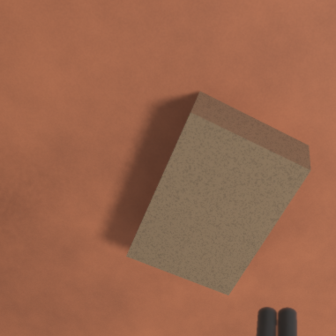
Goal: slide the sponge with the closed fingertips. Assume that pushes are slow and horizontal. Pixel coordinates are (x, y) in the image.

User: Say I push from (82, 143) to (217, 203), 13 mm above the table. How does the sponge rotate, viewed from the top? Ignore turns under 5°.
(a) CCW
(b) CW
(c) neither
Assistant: c
